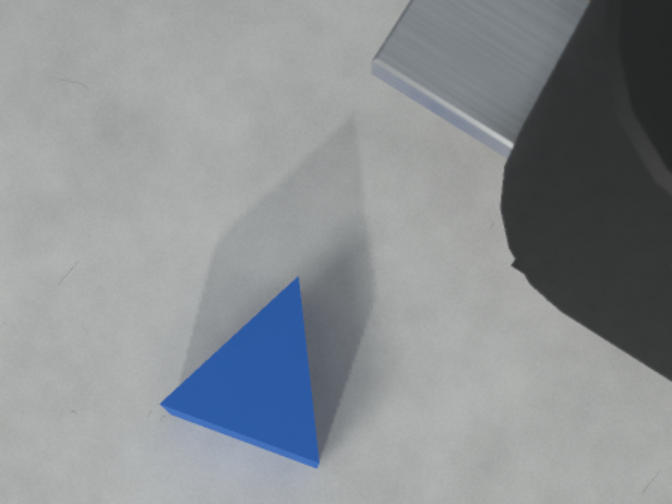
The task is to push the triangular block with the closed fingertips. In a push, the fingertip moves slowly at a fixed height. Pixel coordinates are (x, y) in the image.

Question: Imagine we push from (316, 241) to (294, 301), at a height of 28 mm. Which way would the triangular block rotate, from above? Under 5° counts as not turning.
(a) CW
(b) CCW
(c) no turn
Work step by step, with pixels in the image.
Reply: In the image, it goes mostly down.
The center of mass is at (260, 387). Projected to the push's height, it's at (259, 383).
The push's line passes through the center of mass.
Pushing down, through the center of mass, slides it with almost no turn.
Answer: c
